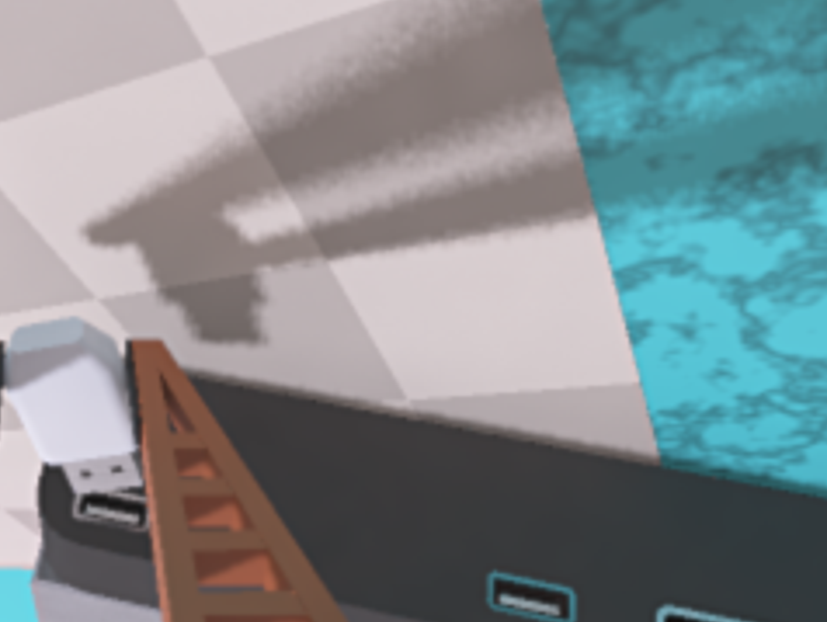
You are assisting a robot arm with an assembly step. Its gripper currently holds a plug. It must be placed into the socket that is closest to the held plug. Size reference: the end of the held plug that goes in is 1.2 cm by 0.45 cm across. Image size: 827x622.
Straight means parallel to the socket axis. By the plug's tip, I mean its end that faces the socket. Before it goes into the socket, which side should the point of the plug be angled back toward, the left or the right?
It should be angled back toward the left.
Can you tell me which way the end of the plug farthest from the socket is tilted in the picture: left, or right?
Left
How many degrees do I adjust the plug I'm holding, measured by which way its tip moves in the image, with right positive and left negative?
-14°
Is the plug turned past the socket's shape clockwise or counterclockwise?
counterclockwise
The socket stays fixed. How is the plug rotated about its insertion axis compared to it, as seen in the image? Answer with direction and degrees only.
counterclockwise 14 degrees
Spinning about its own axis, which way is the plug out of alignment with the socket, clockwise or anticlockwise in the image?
It's out anticlockwise.
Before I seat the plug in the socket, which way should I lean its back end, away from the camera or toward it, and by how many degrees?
Toward the camera, by 11 degrees.
